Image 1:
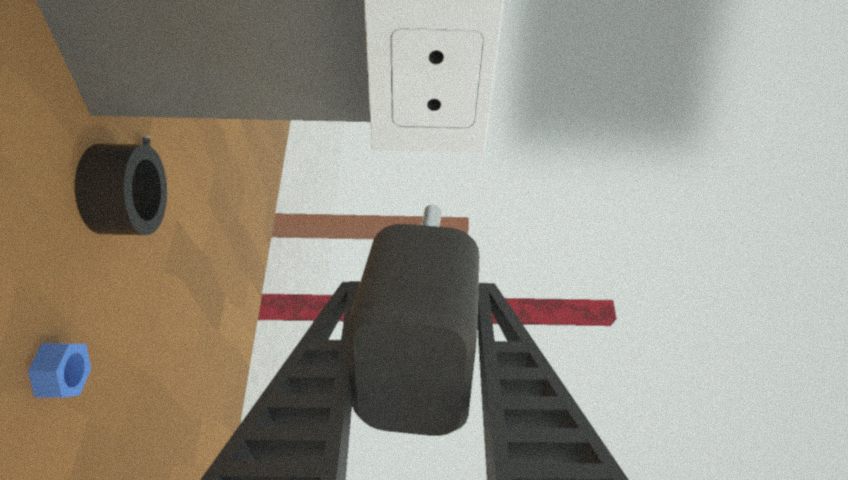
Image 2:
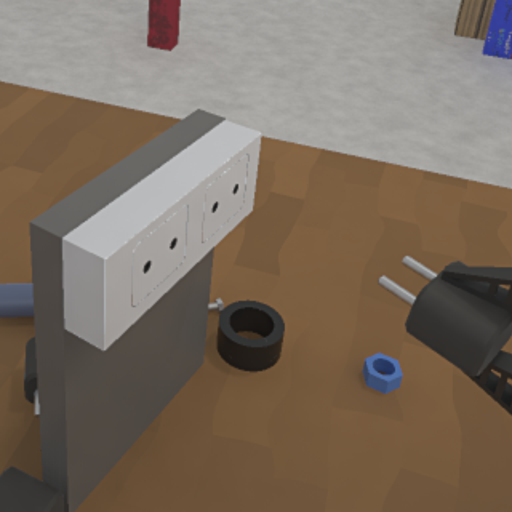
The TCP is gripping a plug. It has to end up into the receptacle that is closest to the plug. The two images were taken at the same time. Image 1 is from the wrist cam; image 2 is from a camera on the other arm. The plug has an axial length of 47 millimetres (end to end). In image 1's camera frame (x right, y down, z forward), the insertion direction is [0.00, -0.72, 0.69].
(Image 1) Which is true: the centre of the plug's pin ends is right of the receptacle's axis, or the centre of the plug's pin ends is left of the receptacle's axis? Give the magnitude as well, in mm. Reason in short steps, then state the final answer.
Tip at [431, 241], receptacle at [435, 81]
Gap along the axis ≈ 79.5 mm
Pushed straight in, it lands at [429, 81]
Its miss has a component of 5.2 px left
Scale that way ≈ 2.78 px/mm
Offset = 5.2 / 2.78 = 1.9 mm
Final answer: Left, 1.9 mm
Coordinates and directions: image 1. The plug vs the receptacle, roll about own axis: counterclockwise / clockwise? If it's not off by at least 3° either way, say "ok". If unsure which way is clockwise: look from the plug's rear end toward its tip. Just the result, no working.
ok
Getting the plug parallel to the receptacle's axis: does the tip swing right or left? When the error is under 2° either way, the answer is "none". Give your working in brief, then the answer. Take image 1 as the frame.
Tip at [431, 241]
30 mm back along its center line: [419, 320]
If it were straight, that would be at [432, 338]
The difference has a component of 13.0 px left
At about 4.53 px/mm, that's 13.0 / 4.53 = 2.9 mm
Its rear end leans asin(2.9 / 30) = 6° that way, so its tip points right
Final answer: Left
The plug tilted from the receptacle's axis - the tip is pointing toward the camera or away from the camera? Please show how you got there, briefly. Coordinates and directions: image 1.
Tip at [431, 241]
30 mm back along its center line: [419, 320]
If it were straight, that would be at [432, 338]
The difference has a component of 15.3 px toward the camera
At about 2.61 px/mm, that's 15.3 / 2.61 = 5.9 mm
Its rear end leans asin(5.9 / 30) = 11° that way, so its tip points away from the camera
Final answer: Away
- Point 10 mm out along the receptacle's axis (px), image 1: [435, 97]
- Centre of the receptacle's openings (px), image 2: [225, 198]
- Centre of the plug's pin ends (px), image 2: [392, 269]
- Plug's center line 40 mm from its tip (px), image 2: [483, 328]
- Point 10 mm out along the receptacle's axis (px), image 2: [244, 205]
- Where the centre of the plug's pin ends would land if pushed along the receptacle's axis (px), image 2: [225, 201]
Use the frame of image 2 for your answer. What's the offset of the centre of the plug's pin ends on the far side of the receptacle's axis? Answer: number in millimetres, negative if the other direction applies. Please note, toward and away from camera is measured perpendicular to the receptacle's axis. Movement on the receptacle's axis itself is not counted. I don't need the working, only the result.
1.0
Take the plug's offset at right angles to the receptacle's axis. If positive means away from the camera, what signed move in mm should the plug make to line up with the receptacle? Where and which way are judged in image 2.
-1.0 mm
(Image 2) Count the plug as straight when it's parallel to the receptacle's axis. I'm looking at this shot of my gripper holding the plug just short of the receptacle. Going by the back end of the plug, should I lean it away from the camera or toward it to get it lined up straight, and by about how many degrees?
Away from the camera, 5°
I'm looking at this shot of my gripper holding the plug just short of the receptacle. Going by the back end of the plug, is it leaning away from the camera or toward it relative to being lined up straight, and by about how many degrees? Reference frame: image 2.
Toward the camera, 5°
